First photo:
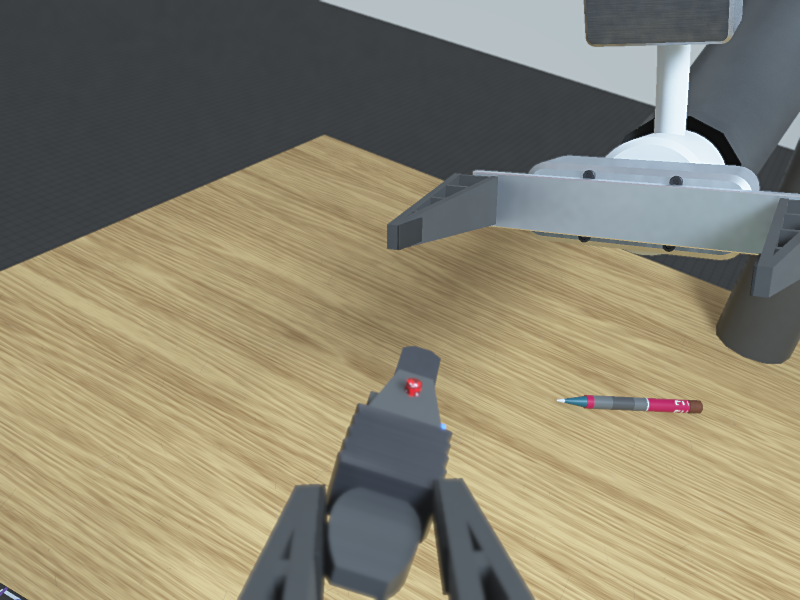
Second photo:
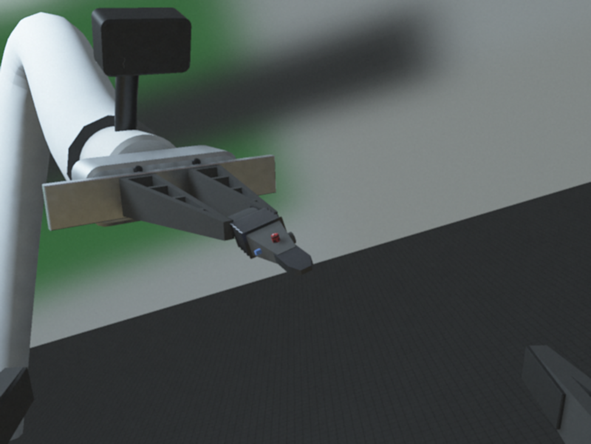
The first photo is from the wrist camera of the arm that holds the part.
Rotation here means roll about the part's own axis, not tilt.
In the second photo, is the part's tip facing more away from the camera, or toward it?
toward
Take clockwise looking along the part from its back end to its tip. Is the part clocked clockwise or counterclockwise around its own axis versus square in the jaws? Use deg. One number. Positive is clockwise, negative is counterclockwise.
16
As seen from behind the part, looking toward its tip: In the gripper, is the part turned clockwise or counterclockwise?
clockwise
